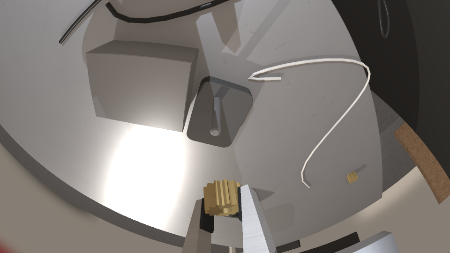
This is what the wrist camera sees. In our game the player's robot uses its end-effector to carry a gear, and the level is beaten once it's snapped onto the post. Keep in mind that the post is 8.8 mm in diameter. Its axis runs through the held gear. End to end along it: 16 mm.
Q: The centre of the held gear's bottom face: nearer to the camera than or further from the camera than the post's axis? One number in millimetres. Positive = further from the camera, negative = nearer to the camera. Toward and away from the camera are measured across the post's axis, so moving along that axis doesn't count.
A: +11

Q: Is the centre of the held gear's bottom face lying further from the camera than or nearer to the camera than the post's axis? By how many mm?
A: Further, 11 mm

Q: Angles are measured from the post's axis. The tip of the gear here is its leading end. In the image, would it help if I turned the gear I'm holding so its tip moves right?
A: Yes

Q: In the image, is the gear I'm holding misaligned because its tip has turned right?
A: No

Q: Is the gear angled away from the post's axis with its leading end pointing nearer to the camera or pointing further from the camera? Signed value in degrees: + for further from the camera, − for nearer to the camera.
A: -5

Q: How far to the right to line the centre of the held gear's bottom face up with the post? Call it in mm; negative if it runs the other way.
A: -5

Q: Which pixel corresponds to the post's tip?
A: (215, 133)

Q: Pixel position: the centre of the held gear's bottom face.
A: (222, 188)

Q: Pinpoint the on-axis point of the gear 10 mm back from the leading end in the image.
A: (223, 201)

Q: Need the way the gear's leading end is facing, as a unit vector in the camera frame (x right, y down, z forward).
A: [-0.11, -0.69, 0.71]

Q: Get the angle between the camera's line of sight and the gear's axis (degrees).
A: 64°

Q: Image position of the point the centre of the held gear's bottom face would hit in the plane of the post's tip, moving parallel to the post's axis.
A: (221, 143)

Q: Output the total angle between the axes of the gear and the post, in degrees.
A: 7°
